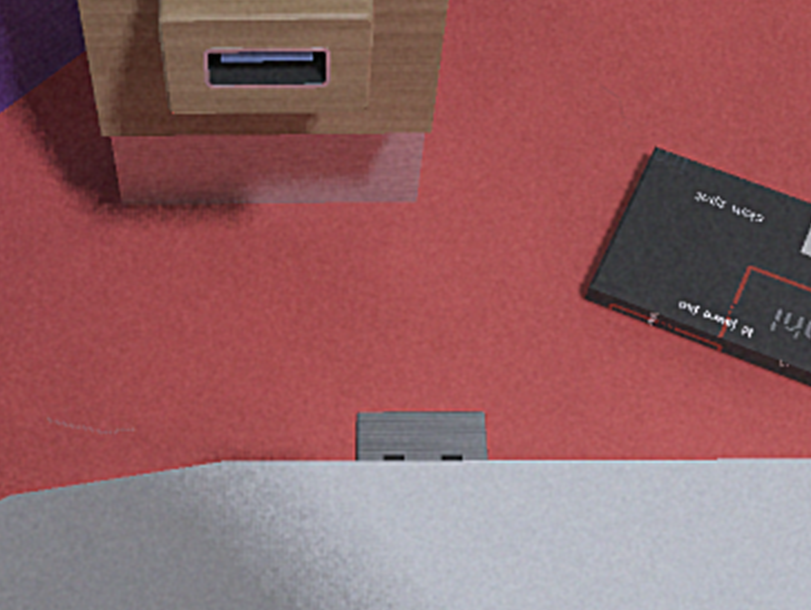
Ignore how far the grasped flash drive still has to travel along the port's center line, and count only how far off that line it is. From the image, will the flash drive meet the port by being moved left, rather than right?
Yes
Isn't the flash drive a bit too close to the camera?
No
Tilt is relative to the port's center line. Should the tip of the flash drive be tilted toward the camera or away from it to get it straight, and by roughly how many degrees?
Toward the camera, 3°
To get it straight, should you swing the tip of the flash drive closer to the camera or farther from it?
closer
